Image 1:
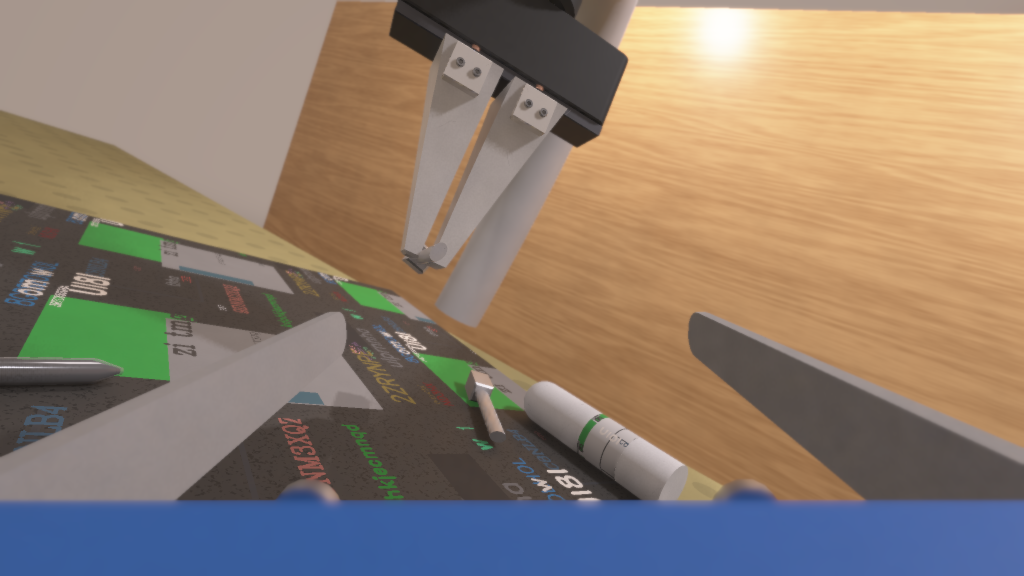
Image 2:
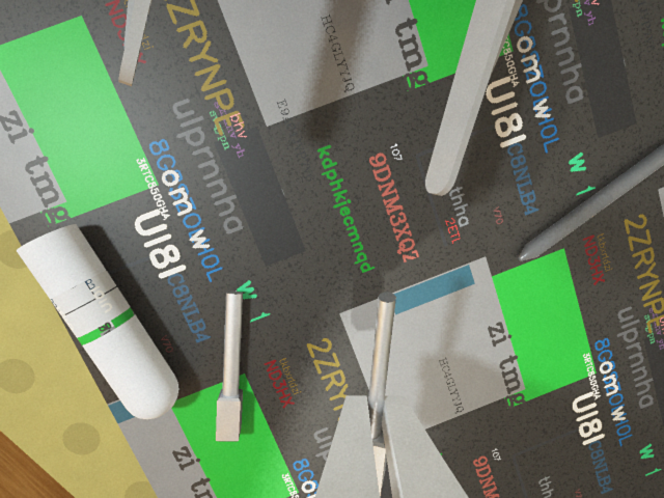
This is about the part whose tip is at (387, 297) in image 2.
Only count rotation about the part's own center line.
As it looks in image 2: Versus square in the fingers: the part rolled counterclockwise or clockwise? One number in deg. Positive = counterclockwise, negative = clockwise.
-17
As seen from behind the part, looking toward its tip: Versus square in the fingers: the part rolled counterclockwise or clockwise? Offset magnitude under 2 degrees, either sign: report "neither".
counterclockwise
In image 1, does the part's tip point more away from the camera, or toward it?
toward
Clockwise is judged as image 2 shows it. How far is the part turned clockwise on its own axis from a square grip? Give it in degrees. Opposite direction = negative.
17
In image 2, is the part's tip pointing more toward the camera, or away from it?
toward
